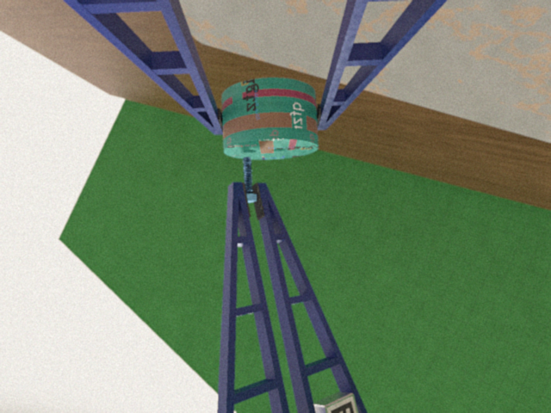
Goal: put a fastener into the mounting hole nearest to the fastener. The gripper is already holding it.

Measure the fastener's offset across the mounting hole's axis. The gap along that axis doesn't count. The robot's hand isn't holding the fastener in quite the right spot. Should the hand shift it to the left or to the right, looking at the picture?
It should shift it to the right.
